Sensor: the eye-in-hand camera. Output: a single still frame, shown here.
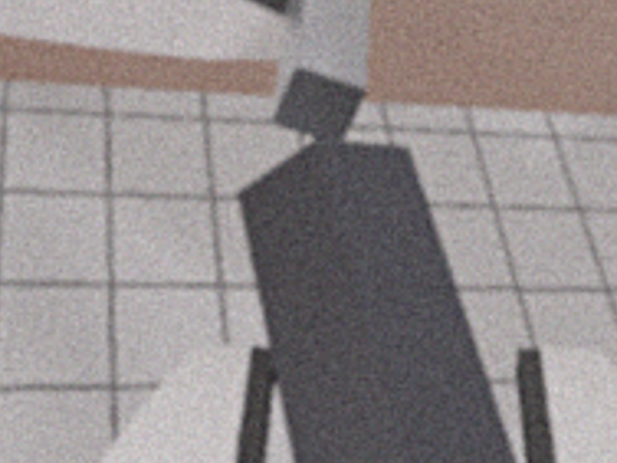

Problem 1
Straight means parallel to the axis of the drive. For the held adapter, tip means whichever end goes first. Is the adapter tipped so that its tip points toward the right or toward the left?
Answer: Its tip points toward the left.

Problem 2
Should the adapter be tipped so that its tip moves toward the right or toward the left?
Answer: Its tip should move toward the right.

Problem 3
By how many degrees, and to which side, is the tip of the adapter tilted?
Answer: 16° to the left

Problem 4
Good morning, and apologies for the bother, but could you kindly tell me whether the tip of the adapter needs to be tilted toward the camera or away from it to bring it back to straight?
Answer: Away

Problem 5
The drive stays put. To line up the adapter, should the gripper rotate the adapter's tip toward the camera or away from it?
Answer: Rotate the tip 12° away from the camera.

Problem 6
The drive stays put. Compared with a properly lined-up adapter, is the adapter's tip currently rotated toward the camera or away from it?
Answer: The tip is rotated 12° toward the camera.

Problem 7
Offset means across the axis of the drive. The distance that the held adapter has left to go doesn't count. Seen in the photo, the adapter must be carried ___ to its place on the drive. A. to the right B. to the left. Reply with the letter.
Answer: B

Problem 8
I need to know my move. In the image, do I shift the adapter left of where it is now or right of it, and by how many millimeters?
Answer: Left of it, 2.1 mm

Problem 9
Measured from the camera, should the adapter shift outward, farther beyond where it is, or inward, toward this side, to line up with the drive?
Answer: Inward
